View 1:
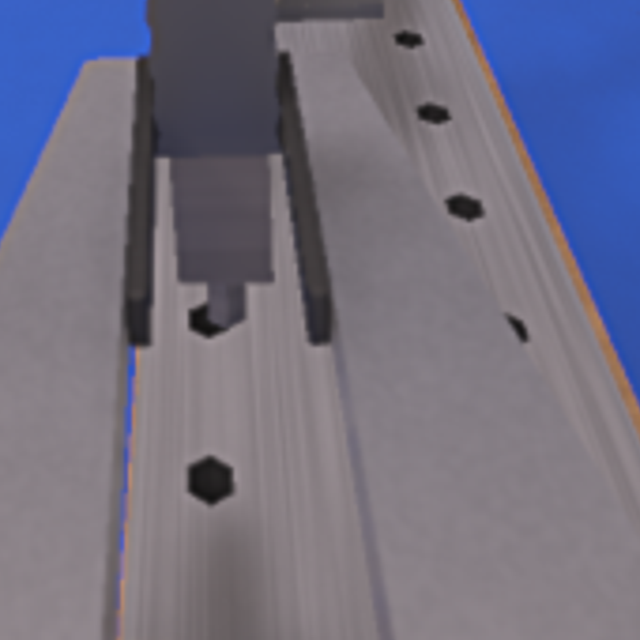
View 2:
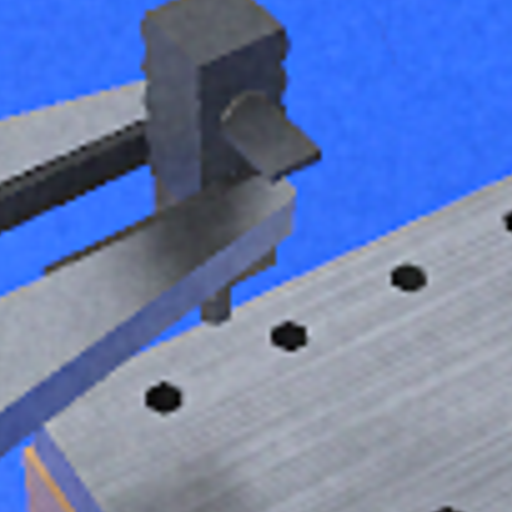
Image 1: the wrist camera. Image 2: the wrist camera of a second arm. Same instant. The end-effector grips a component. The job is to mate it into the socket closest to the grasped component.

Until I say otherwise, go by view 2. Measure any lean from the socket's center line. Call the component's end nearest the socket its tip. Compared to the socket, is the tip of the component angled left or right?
Right.

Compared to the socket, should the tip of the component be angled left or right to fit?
Left.

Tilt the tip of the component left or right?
Left

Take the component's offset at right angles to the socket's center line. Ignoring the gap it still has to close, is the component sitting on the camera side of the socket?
No

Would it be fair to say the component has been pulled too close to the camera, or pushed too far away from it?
pushed

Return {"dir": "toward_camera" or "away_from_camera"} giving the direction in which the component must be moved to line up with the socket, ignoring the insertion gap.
{"dir": "toward_camera"}

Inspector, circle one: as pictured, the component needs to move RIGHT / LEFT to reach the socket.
Left

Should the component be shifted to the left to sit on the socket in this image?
Yes

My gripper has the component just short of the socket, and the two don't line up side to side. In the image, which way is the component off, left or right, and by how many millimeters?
Right, 6.3 mm
